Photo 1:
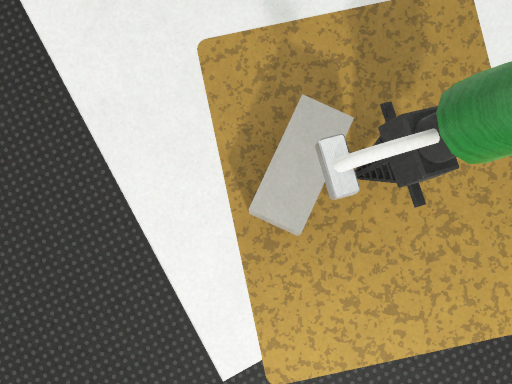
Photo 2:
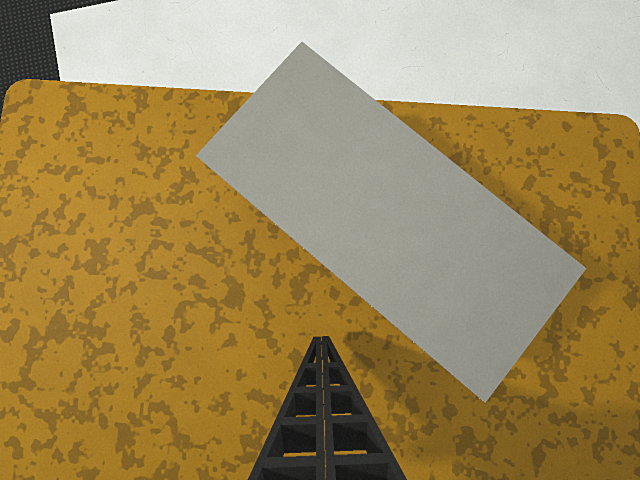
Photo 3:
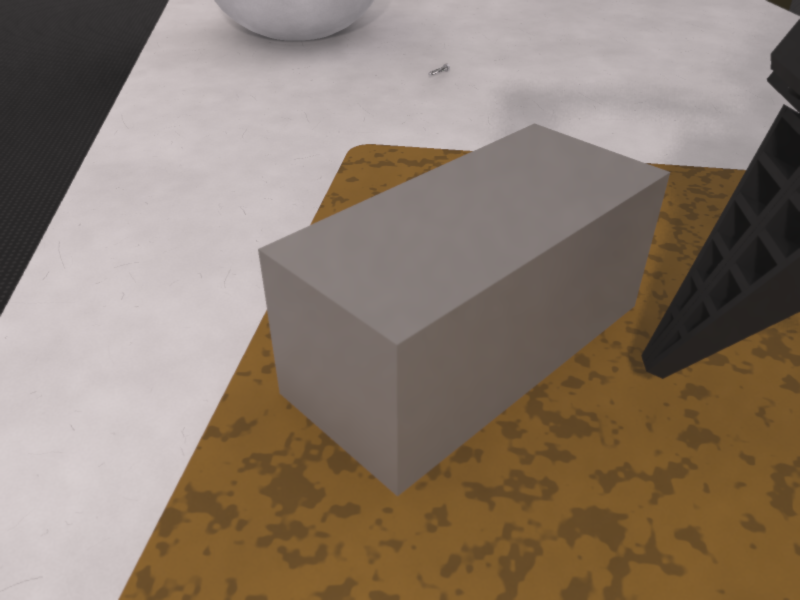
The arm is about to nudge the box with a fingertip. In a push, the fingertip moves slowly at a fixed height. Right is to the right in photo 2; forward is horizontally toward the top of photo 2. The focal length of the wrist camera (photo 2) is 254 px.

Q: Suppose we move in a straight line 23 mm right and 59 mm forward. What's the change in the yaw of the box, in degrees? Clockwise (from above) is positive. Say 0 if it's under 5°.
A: 0

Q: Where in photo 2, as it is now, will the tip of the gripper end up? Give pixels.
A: (363, 230)

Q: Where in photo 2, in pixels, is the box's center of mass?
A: (370, 223)

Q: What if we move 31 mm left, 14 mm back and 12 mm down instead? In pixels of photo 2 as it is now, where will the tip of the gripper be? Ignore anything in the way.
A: (267, 359)

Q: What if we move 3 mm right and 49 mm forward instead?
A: (326, 248)
